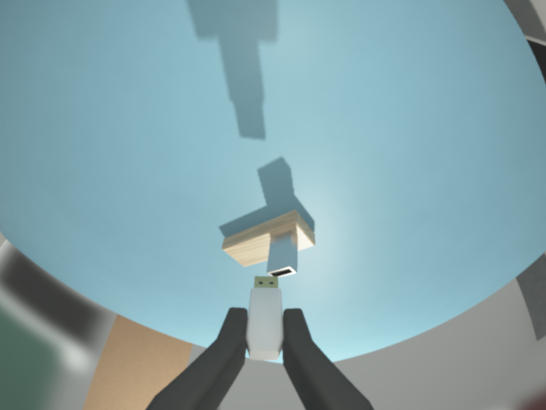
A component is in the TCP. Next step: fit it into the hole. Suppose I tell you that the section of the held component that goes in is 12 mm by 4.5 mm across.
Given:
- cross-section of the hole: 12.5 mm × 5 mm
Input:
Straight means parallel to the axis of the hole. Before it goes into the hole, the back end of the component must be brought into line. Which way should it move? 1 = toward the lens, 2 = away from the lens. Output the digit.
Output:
2
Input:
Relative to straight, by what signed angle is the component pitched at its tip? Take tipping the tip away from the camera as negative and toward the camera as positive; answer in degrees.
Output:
-22°
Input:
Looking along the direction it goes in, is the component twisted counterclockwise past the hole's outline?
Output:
No.
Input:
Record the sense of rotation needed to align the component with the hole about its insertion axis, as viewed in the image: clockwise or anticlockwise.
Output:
anticlockwise
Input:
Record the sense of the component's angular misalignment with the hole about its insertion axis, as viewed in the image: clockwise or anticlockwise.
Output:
clockwise
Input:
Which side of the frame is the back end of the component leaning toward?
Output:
Right
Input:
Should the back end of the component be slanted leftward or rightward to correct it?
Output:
It should be slanted leftward.
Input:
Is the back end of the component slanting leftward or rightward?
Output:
It slants rightward.
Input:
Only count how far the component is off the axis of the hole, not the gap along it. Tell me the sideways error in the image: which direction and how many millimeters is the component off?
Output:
Left, 7.9 mm
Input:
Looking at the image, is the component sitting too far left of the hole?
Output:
Yes
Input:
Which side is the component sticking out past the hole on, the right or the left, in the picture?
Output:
left
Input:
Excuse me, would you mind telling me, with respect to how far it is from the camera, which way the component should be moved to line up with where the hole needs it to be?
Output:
Farther from the camera
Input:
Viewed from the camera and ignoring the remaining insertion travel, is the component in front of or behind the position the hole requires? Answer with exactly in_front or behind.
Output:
in_front
